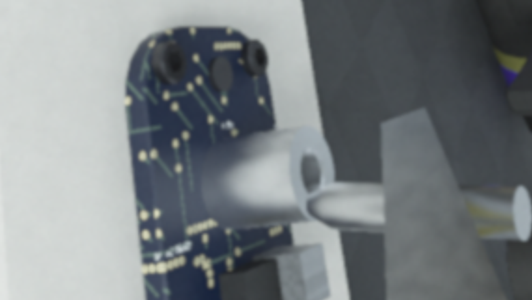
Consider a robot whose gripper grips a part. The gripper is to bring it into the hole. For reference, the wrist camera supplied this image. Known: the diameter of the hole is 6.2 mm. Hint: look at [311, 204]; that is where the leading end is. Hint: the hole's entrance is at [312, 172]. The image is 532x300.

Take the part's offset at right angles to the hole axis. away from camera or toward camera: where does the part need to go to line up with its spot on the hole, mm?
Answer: away from camera, 5 mm
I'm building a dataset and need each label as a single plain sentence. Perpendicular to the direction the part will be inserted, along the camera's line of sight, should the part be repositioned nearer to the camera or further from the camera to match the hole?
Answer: It should be repositioned further from the camera.
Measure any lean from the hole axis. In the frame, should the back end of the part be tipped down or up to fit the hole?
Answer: up
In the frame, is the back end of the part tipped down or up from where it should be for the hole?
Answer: down
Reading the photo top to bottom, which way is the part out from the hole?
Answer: Toward the bottom
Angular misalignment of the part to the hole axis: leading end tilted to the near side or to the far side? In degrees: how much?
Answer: far side, 3°
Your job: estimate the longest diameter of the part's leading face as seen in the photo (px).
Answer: 24 px
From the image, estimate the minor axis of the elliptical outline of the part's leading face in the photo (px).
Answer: 12 px
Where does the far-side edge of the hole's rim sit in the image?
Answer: [323, 171]
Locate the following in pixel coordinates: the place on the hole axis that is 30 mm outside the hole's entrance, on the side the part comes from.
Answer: [517, 146]
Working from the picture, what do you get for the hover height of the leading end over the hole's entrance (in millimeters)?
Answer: 2 mm
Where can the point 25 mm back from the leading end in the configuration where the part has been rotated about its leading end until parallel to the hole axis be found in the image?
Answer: [488, 185]
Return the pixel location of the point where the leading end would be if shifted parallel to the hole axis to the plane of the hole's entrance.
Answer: [299, 206]
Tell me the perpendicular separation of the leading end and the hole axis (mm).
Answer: 6 mm
